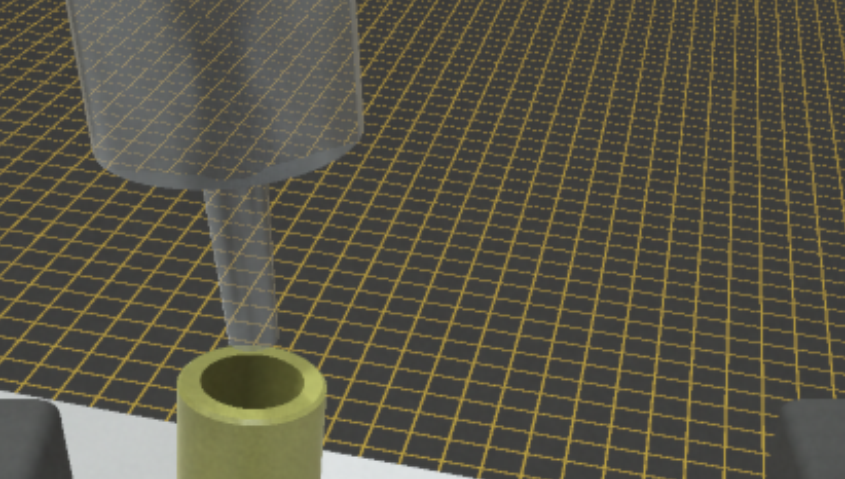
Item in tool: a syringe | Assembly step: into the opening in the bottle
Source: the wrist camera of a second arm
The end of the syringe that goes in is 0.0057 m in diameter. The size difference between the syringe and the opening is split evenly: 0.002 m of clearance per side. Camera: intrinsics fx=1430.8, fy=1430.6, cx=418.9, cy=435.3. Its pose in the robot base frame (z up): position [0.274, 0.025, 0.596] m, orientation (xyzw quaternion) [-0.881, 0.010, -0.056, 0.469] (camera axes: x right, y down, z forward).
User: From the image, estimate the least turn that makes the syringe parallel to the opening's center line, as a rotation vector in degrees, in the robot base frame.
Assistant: [0, 7, 0]

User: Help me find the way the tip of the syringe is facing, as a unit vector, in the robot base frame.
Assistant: [0.13, 0.00, -0.99]

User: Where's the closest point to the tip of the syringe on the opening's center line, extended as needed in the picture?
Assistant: [253, 342]

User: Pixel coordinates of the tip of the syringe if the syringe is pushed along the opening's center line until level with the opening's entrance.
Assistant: [252, 377]

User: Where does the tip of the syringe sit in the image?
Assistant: [253, 338]

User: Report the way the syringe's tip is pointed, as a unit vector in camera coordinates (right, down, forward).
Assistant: [0.04, 0.83, 0.56]

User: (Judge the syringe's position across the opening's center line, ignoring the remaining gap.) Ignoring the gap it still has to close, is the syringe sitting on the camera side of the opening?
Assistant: No

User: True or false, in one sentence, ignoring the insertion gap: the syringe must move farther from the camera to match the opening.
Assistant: False, it must not move farther from the camera.

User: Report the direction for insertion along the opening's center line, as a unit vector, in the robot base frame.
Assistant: [0.00, 0.00, -1.00]

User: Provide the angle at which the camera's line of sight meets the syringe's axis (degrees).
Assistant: 60°

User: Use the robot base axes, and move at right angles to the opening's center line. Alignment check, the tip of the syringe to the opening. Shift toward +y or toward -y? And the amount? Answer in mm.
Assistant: -y, 0.6 mm

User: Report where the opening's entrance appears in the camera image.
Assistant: [252, 380]
